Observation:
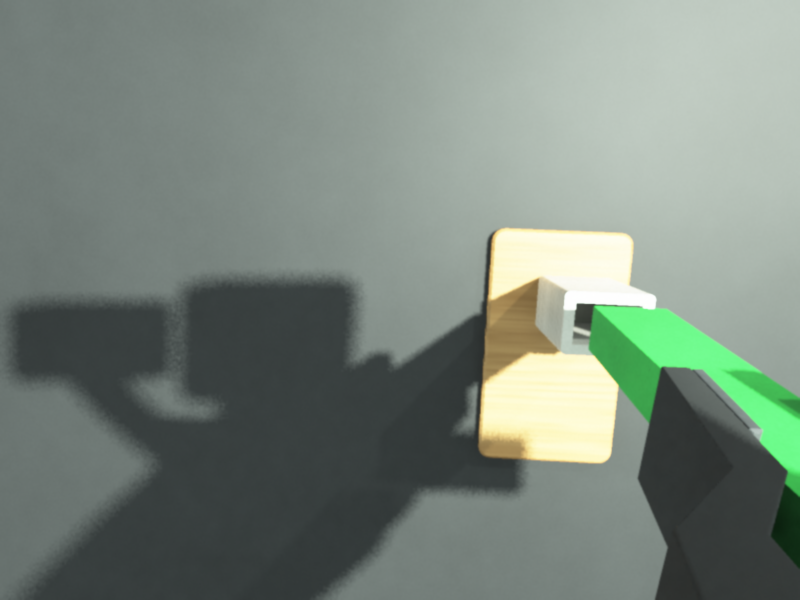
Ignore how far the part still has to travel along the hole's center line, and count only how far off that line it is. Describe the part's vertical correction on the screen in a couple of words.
Move it down
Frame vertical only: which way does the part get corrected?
Toward the bottom
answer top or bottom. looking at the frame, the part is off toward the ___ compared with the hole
top
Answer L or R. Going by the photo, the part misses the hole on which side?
R
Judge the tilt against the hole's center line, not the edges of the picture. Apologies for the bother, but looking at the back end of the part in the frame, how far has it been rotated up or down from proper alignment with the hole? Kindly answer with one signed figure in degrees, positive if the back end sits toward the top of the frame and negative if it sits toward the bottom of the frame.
-5.6°
